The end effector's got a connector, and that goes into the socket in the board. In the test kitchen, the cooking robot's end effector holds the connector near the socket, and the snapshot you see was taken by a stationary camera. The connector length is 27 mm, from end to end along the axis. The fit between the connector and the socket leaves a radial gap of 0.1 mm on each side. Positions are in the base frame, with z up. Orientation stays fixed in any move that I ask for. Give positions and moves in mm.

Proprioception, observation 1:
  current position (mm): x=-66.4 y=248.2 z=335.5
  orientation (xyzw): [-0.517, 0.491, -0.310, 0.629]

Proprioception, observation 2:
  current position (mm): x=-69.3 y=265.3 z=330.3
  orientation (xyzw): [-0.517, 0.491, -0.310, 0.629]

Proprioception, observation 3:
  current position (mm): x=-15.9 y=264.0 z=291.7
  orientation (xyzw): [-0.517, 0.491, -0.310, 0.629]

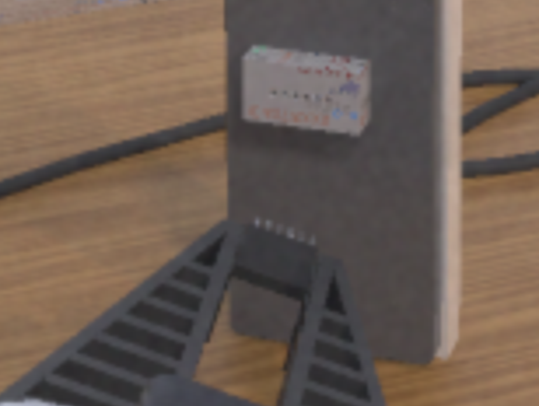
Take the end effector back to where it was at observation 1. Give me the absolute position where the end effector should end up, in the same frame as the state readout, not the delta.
x=-66.4 y=248.2 z=335.5

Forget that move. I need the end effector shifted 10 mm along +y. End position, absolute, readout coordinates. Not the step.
x=-15.9 y=274.0 z=291.7
